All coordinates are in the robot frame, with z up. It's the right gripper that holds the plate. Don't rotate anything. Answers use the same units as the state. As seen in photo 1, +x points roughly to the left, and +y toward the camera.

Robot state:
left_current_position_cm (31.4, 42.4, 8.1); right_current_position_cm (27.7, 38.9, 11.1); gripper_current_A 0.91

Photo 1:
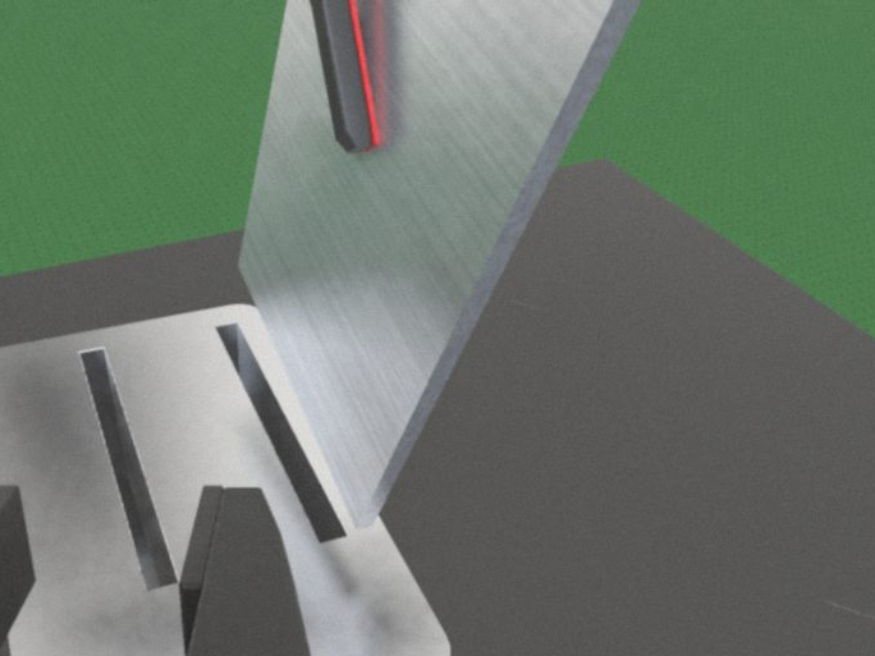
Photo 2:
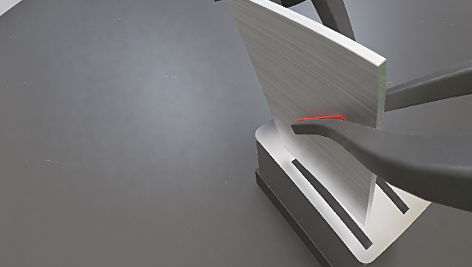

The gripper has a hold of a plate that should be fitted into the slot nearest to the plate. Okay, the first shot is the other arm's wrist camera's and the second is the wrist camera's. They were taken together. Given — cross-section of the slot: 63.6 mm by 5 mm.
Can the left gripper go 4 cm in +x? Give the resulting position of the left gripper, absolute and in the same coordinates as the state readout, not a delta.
(35.4, 42.4, 8.1)

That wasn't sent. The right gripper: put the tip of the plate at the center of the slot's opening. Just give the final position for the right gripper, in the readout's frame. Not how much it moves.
(28.0, 38.2, 9.7)
